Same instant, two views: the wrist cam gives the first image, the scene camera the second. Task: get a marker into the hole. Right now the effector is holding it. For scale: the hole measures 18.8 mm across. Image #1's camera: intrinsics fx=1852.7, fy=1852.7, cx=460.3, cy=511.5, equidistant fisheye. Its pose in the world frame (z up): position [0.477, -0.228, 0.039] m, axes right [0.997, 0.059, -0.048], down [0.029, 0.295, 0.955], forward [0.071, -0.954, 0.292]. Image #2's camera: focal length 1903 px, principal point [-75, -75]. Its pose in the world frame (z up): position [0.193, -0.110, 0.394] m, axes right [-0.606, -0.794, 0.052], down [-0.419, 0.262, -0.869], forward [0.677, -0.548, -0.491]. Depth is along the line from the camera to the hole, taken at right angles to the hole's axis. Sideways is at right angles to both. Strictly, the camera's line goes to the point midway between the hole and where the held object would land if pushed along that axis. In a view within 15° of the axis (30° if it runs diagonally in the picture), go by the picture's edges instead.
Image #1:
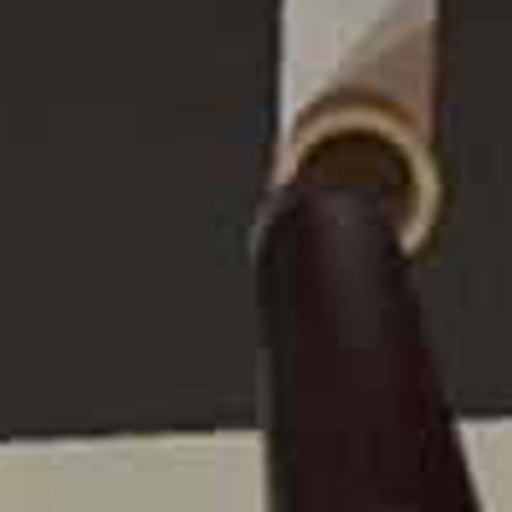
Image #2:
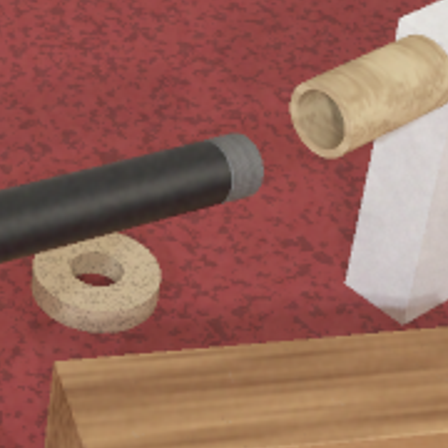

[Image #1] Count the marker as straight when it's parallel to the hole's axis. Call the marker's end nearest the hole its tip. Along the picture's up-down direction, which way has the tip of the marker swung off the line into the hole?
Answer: Upward
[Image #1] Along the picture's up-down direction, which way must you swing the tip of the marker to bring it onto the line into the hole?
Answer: Downward
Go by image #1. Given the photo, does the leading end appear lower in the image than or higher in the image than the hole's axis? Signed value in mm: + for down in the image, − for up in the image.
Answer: 1.0
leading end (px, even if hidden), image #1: [325, 236]
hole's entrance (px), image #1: [354, 191]
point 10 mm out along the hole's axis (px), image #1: [354, 200]
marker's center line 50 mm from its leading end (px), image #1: [349, 377]
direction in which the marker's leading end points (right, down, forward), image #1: [-0.12, -0.42, 0.90]
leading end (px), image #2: [242, 164]
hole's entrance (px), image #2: [320, 119]
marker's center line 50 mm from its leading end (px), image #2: [108, 198]
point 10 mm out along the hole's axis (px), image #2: [297, 130]
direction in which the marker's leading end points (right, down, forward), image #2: [0.82, -0.11, 0.57]
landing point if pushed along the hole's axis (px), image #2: [330, 122]
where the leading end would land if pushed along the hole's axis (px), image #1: [328, 198]
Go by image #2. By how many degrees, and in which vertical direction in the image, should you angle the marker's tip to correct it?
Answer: 8° up
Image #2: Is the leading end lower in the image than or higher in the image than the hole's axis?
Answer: lower
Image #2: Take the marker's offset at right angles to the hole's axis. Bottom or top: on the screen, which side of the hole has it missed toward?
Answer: bottom
